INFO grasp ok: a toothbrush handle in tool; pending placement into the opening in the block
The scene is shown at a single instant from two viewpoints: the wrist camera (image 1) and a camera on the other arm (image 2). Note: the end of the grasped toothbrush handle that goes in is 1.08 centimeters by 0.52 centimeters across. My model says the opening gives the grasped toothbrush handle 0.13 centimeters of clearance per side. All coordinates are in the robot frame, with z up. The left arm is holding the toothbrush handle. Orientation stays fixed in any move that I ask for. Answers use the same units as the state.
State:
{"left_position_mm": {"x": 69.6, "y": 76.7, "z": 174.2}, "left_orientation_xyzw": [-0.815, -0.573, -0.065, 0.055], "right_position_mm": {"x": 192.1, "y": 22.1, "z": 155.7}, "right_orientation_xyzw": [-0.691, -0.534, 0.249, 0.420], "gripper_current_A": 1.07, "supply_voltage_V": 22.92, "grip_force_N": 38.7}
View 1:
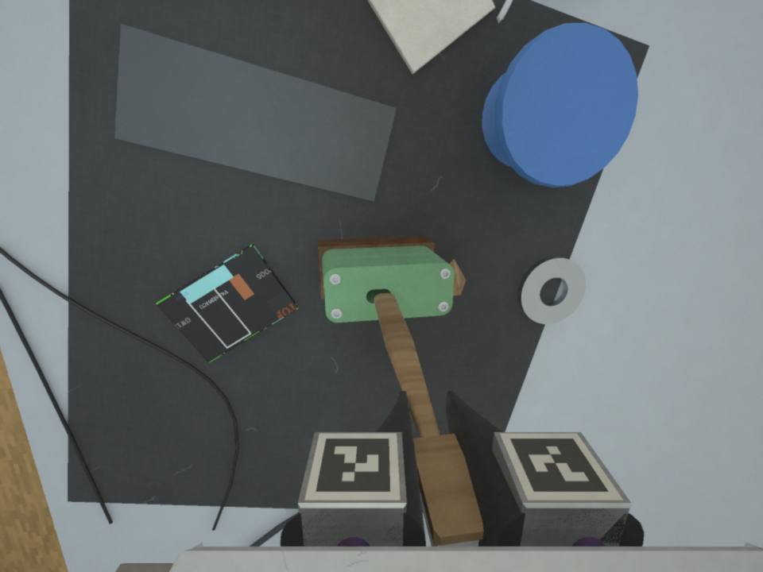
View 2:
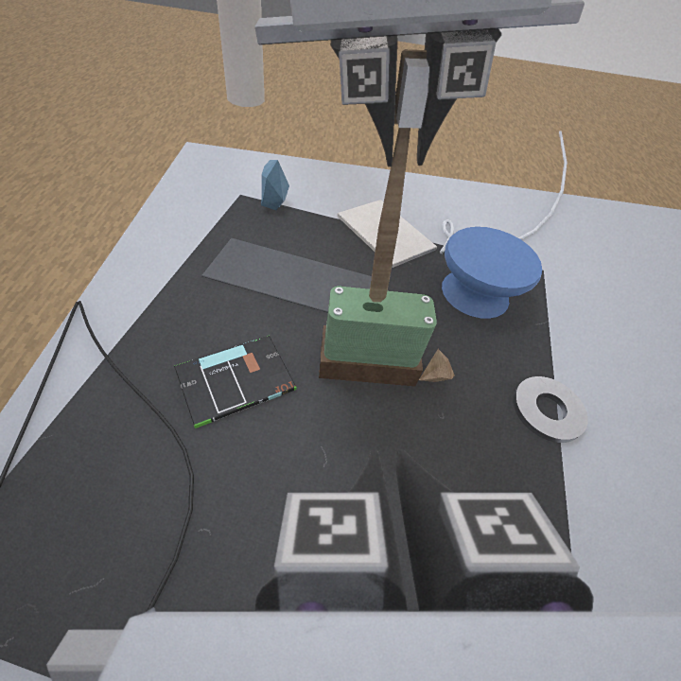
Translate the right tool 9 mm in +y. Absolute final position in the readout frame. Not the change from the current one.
{"x": 192.1, "y": 31.1, "z": 155.7}
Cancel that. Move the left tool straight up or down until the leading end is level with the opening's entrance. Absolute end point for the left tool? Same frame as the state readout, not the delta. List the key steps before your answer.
Now at {"x": 69.6, "y": 76.7, "z": 174.2}
Move by {"x": 0.0, "y": 0.0, "z": -4.7}
x: 69.6 + 0.0 = 69.6
y: 76.7 + 0.0 = 76.7
z: 174.2 - 4.7 = 169.5
Answer: {"x": 69.6, "y": 76.7, "z": 169.5}
